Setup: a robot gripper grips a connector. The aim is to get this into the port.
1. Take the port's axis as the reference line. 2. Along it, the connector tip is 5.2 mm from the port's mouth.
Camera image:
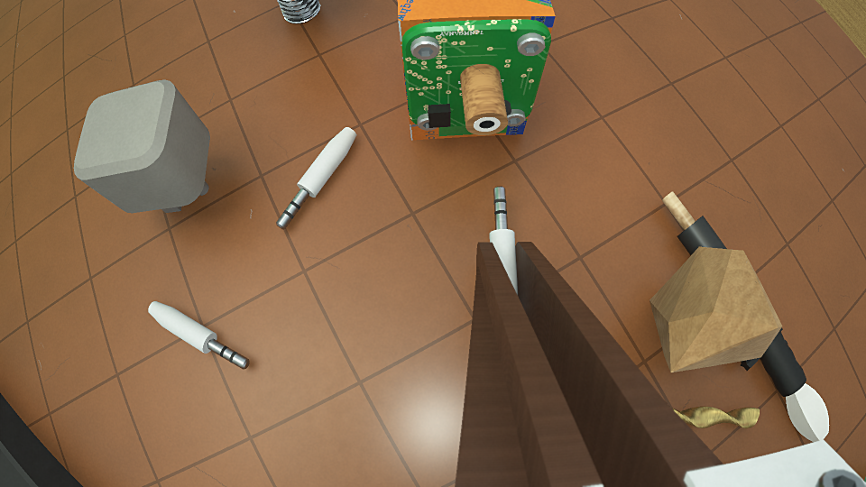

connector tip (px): (499, 187)
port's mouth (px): (486, 124)
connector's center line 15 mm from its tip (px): (502, 236)
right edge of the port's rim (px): (494, 123)
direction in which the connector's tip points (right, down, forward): [0.00, -0.95, 0.32]
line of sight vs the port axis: 58°
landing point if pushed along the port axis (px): (497, 171)
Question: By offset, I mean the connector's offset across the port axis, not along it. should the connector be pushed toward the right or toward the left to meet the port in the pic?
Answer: toward the left
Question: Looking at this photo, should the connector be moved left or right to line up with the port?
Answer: It should be moved left.
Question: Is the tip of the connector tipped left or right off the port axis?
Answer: right
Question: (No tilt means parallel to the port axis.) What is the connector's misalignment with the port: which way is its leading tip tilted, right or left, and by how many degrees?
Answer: Right, 3 degrees
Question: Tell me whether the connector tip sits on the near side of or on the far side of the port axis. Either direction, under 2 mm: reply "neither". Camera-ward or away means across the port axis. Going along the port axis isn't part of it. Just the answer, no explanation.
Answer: far side
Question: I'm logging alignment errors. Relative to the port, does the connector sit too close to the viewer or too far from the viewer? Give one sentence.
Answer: It sits too far from the viewer.
